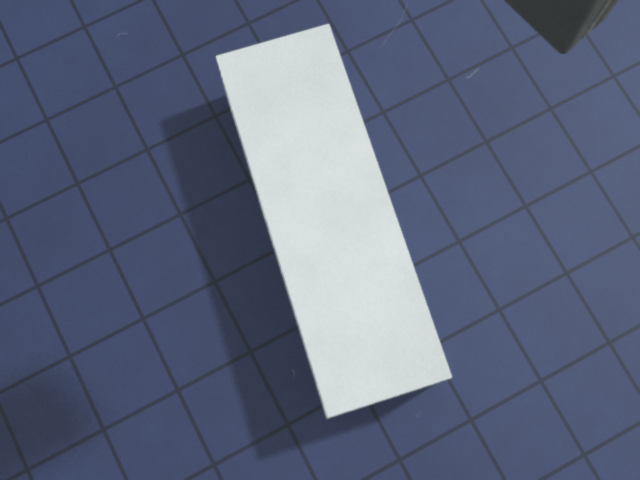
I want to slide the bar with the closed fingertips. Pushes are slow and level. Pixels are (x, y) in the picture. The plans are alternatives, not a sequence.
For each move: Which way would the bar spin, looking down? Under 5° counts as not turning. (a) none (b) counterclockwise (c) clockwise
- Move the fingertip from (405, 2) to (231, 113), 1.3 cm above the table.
b
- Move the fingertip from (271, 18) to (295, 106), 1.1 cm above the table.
a
